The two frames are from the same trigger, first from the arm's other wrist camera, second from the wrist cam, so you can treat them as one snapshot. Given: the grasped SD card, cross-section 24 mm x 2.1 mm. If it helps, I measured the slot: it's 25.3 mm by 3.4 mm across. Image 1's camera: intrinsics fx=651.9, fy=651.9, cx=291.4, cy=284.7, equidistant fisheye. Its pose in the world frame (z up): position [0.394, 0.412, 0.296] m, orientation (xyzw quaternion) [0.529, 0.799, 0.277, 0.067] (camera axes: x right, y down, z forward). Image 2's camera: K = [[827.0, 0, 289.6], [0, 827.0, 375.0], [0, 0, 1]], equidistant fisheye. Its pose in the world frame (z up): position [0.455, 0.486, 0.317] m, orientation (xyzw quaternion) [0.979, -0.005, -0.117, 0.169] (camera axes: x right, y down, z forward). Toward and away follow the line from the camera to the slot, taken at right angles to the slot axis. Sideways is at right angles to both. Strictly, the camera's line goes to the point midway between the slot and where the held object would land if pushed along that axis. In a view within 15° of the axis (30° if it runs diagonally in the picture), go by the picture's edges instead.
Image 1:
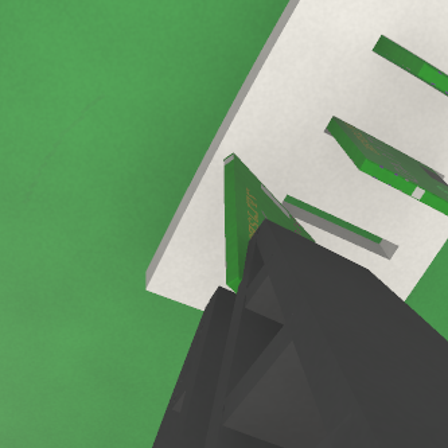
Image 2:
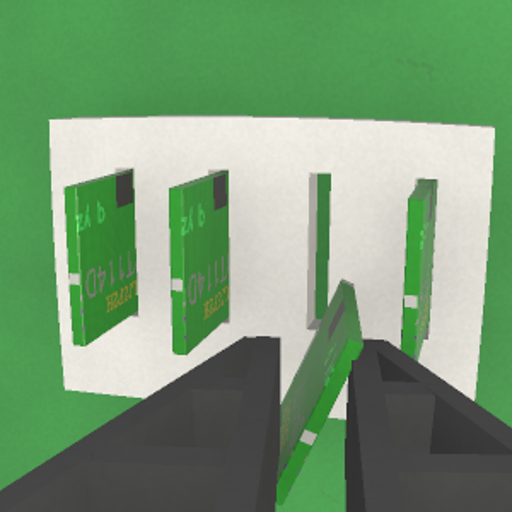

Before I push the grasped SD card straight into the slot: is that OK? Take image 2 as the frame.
Not yet. Tilt the grasped SD card's tail end 11° to the left, pivoting on its leading end. Twist it 23° anticlockwise, as seen from its tail end. Shift the grasped SD card 15.0 mm toward the top of the picture. Then guide it straight in.
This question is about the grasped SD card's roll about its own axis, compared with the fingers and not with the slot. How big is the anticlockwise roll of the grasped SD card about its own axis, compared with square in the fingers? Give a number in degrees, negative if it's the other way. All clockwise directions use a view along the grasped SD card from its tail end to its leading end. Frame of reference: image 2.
-23
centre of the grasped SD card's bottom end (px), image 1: [271, 201]
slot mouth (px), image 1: [341, 228]
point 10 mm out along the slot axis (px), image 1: [355, 254]
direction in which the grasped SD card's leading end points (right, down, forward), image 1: [-0.09, -0.66, 0.75]
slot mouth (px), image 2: [318, 253]
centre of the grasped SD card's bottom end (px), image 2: [315, 347]
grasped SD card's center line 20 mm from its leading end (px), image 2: [314, 392]
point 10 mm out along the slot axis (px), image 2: [305, 266]
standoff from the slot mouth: 1.5 mm
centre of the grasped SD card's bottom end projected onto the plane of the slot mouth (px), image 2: [317, 344]
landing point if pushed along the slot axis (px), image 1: [270, 197]
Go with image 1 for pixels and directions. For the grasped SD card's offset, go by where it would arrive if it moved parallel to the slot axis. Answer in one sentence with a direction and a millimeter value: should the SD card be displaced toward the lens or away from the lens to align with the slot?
It should be displaced 12.0 mm away from the lens.
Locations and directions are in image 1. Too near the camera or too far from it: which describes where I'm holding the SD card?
Too near the camera.
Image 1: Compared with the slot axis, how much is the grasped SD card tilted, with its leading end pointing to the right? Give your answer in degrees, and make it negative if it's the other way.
9
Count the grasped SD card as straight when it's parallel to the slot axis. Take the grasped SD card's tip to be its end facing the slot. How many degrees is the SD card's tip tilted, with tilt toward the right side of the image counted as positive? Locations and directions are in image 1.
9°
